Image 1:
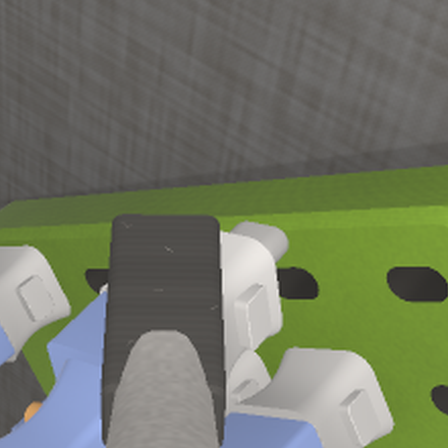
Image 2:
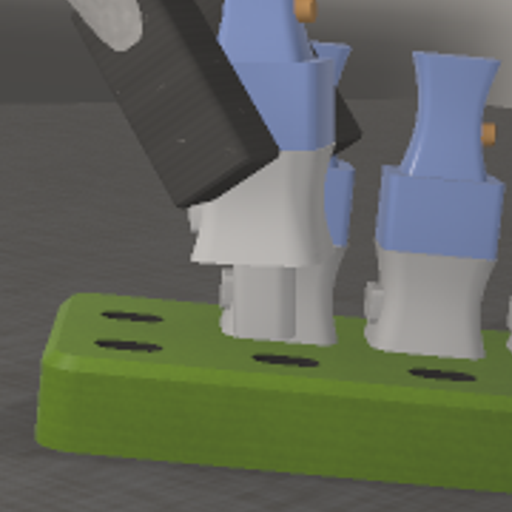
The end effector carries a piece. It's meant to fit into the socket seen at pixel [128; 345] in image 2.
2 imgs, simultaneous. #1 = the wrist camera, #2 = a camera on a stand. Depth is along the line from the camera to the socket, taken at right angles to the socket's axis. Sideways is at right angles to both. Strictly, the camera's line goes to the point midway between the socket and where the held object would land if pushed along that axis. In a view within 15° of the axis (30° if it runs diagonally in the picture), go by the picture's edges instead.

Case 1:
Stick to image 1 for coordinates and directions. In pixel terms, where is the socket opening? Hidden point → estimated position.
[417, 284]
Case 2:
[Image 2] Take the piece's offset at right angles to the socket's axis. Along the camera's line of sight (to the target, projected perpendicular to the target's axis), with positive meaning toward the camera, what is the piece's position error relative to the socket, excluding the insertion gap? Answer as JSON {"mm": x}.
{"mm": 9.9}
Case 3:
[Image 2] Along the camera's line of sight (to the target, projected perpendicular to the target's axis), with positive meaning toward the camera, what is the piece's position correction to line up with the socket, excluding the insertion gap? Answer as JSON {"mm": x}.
{"mm": -9.9}
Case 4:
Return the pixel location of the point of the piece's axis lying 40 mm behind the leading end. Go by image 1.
[75, 433]
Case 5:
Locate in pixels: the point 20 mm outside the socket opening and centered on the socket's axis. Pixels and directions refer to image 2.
[143, 191]
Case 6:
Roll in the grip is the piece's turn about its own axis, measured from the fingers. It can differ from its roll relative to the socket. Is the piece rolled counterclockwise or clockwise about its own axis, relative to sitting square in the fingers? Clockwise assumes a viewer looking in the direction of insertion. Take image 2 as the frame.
Counterclockwise
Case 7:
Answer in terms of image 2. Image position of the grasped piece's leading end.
[264, 336]
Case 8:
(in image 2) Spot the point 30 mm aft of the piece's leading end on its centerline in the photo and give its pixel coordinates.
[263, 89]
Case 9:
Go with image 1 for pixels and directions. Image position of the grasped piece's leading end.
[262, 236]
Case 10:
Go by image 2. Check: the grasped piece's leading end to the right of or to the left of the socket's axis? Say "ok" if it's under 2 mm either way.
Right
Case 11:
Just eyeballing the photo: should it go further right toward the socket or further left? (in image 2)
It should go further left.
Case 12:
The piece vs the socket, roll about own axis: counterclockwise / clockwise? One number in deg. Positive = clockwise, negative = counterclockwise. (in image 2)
17
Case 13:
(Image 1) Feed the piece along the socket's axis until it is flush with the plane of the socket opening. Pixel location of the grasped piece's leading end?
[285, 216]
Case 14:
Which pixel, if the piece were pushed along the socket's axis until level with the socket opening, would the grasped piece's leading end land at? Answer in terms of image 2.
[260, 377]
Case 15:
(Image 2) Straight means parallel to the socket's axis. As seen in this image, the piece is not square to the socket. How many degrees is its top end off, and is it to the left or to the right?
6 degrees, to the left
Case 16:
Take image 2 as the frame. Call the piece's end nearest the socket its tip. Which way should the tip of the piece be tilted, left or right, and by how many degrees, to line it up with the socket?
Left, 6 degrees
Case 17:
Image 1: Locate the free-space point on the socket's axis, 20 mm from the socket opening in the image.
[326, 380]
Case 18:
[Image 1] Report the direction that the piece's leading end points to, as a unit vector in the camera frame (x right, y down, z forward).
[0.56, -0.58, 0.59]
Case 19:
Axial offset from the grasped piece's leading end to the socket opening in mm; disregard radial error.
5.1 mm
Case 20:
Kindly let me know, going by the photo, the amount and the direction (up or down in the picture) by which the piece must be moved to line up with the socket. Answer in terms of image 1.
Down, 17.6 mm
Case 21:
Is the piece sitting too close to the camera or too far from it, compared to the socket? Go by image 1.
Too far
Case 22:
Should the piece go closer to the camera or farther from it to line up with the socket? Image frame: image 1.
Closer
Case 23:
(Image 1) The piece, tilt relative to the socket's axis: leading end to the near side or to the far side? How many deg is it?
Far side, 5 deg
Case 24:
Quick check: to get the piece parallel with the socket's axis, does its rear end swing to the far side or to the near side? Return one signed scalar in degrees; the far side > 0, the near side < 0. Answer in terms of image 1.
5
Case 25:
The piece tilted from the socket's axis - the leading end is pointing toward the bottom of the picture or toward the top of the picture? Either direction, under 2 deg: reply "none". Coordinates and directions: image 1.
Up
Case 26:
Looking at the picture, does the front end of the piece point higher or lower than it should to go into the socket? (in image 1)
higher
